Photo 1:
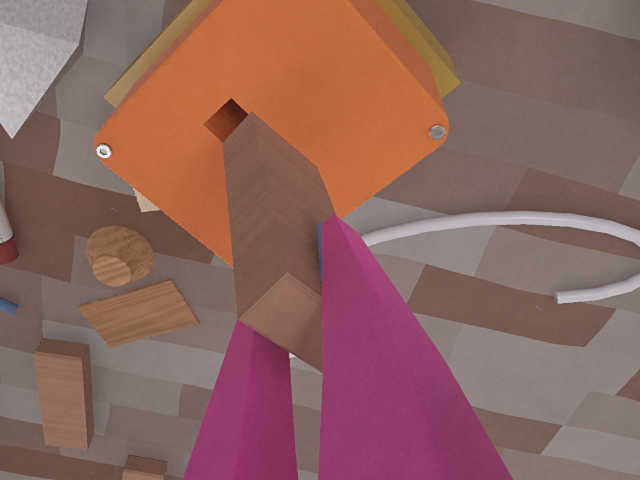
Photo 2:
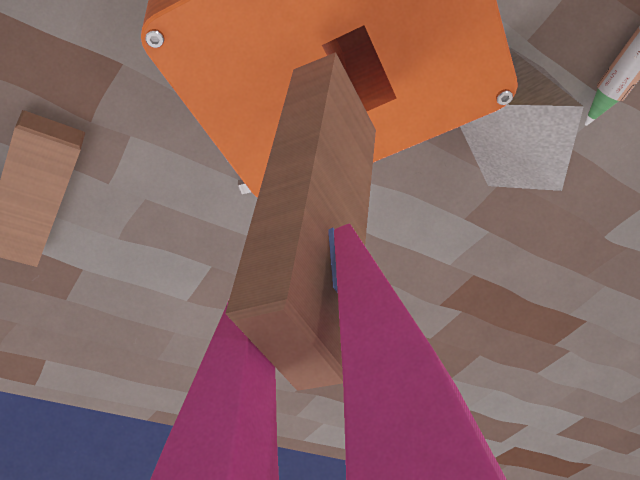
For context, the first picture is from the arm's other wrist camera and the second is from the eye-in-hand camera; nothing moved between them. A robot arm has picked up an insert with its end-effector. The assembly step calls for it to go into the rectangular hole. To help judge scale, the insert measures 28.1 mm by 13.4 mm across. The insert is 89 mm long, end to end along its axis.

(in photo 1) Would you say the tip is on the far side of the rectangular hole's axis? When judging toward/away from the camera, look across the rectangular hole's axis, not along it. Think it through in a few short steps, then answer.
Photo 1: tip at (270, 153), rectangular hole at (248, 140)
Photo 2: tip at (336, 98), rectangular hole at (360, 72)
Let g be the gap along the axis, d the offset away from photo 1's camera, and s the offset to the right in photo 1
s ≈ 7.9 mm
In photo 1 it looks 1.9 mm out along the axis: 0.46 g + 0.89 d - 0.04 s = 1.9
In photo 2 it looks 5.0 mm out along the axis: 0.53 g - 0.56 d - 0.64 s = 5.0
Solving: g = 14.0 mm, d = -4.7 mm
=> No

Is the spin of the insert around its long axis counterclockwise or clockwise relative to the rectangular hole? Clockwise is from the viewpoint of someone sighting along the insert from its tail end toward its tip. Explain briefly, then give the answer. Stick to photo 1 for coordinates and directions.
Across its tip, its midline runs from (258, 166) to (282, 141)
Matched to the rectangular hole, that would run from (258, 165) to (283, 141)
So it's rolled about 2° counterclockwise
=> Counterclockwise

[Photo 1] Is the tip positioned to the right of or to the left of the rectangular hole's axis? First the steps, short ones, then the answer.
Tip at (270, 153), rectangular hole at (248, 140)
Gap along the axis ≈ 14.0 mm
Pushed straight in, it lands at (274, 134)
Its miss has a component of 23.9 px right
Scale that way ≈ 3.03 px/mm
Offset = 23.9 / 3.03 = 7.9 mm
=> Right

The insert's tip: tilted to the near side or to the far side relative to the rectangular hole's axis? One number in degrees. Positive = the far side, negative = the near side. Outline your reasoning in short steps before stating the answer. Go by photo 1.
Tip at (270, 153)
50 mm back along its center line: (290, 233)
If it were straight, that would be at (251, 247)
The difference has a component of 20.1 px to the near side
At about 3.3 px/mm, that's 20.1 / 3.3 = 6.1 mm
Its tail end leans asin(6.1 / 50) = 7° that way, so its tip points to the far side
=> 7

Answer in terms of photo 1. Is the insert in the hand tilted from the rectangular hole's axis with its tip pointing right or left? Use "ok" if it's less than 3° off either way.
Left

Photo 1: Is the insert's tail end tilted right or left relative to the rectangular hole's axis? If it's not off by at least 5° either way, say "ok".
Right
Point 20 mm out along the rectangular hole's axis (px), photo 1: (240, 169)
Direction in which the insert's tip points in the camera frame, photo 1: [-0.17, -0.51, 0.84]
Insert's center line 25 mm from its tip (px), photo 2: (327, 150)
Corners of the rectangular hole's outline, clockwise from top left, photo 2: (321, 45), (364, 24), (396, 98), (357, 115)
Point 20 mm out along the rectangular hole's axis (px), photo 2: (370, 109)
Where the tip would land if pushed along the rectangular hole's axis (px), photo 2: (331, 73)
